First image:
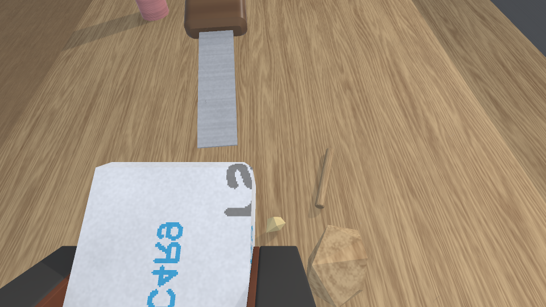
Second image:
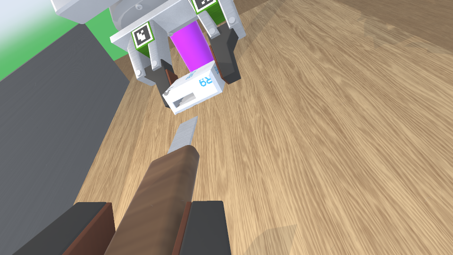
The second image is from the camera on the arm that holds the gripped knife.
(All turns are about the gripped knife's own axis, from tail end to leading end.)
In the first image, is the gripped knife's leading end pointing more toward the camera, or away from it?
Toward
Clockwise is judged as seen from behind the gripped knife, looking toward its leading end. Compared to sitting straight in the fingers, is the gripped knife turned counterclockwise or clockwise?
Counterclockwise
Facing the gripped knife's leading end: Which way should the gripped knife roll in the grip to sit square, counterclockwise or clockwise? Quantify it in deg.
Counterclockwise, 26 degrees
